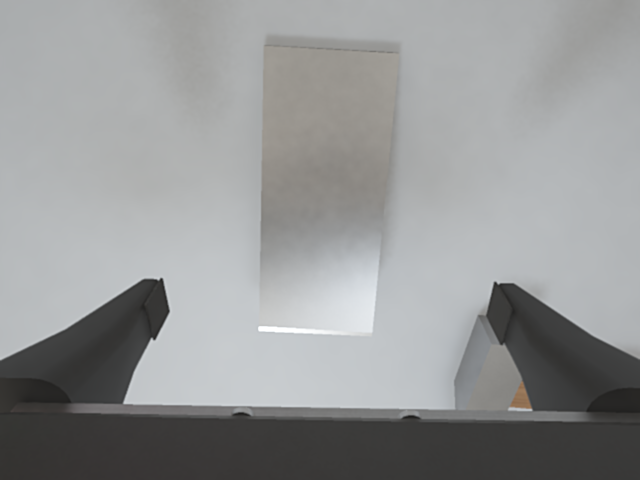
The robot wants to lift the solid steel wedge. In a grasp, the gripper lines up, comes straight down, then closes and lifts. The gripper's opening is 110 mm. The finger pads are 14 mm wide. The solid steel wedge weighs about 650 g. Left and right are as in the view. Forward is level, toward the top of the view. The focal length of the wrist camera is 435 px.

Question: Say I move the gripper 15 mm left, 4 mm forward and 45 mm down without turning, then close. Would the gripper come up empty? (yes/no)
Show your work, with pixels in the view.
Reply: Open fingertips: (164, 224) and (421, 226)
Their height above the table: 6 mm
Way in: clear.
The fingers overlap it by 15 mm from their tips.
Width at the pads: 47 mm
Once gripped, the pads press on it head-on.
Weight: about 650 g
Center of mass: (321, 230), 0 mm horizontally from the middle of where it's gripped
The pads can hold that.
Answer: no

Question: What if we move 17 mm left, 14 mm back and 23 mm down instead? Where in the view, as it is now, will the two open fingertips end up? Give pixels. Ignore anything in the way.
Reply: (151, 287) and (423, 290)

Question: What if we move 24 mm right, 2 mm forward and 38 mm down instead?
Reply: (253, 238) and (520, 240)
